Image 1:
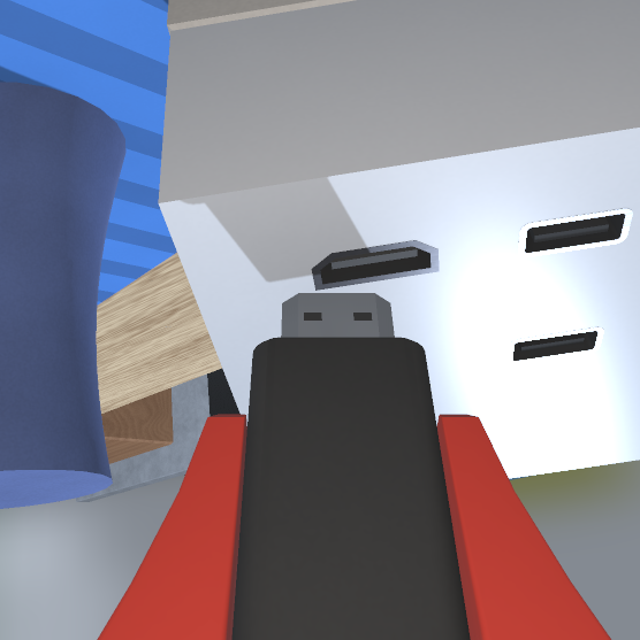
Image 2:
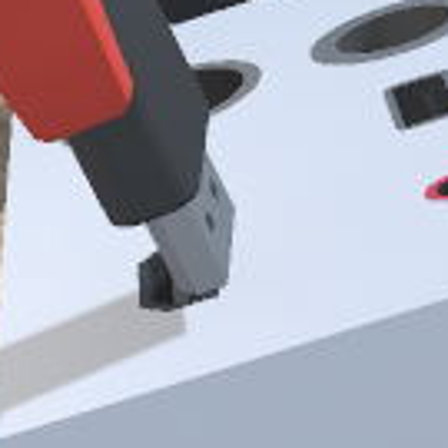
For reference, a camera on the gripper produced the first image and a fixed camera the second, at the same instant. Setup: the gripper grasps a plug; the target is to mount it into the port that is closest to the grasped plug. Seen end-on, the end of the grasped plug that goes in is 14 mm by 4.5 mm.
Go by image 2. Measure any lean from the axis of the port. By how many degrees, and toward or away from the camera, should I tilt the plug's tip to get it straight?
4 degrees, toward the camera.
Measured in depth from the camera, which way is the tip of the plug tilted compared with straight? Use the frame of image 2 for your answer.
Away from the camera
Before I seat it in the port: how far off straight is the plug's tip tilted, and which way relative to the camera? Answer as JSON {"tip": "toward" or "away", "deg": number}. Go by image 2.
{"tip": "away", "deg": 4}
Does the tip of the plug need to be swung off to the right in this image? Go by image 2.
No.
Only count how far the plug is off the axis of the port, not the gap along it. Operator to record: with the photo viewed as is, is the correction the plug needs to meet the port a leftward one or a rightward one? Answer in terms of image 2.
Leftward
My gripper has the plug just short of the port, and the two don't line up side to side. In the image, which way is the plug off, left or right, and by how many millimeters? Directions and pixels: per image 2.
Right, 3 mm
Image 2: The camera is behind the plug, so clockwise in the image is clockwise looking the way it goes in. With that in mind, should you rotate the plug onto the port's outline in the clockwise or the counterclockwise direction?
Rotate it in the counterclockwise direction.
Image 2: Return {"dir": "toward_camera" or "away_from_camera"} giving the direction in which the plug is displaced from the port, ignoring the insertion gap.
{"dir": "toward_camera"}
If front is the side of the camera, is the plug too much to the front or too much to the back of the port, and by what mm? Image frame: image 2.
Too much to the front, 6 mm.
